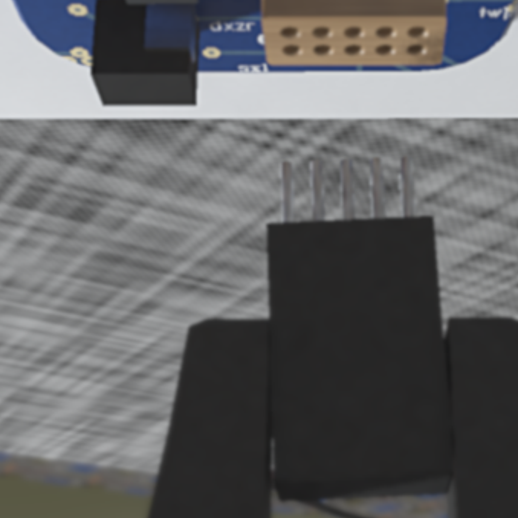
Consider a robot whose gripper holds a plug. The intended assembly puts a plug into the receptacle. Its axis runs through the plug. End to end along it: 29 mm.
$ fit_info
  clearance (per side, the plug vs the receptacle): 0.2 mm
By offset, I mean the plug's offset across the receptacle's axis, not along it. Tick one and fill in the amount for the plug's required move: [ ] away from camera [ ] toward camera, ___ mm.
Toward camera, 8.1 mm
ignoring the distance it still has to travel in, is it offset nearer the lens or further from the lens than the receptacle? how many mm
further from the lens, 8.1 mm
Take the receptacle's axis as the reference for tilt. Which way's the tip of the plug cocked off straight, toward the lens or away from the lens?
Away
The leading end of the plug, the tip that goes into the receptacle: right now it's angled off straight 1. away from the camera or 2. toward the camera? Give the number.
1
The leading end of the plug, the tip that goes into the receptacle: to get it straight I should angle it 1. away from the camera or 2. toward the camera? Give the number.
2
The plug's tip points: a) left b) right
a
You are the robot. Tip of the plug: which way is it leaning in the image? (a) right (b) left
b
